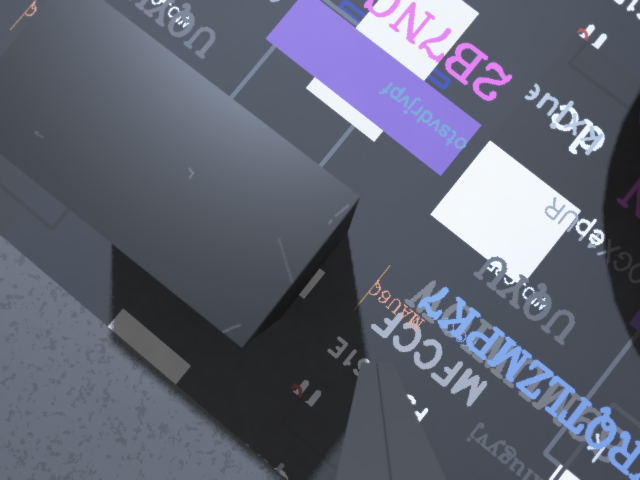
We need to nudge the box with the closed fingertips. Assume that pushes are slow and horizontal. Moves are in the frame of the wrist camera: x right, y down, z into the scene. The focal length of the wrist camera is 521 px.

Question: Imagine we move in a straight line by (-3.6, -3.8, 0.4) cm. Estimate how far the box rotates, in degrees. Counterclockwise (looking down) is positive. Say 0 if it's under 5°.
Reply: 0

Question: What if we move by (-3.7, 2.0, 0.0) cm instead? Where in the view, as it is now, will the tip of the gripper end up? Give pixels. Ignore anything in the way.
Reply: (211, 473)

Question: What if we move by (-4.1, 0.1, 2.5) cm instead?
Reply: (219, 364)

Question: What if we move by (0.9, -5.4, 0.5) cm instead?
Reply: (408, 155)

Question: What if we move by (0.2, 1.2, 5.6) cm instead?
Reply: (363, 375)

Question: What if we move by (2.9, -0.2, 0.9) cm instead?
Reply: (487, 369)

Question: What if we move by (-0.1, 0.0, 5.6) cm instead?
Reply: (354, 341)

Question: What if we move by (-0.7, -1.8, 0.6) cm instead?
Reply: (343, 305)
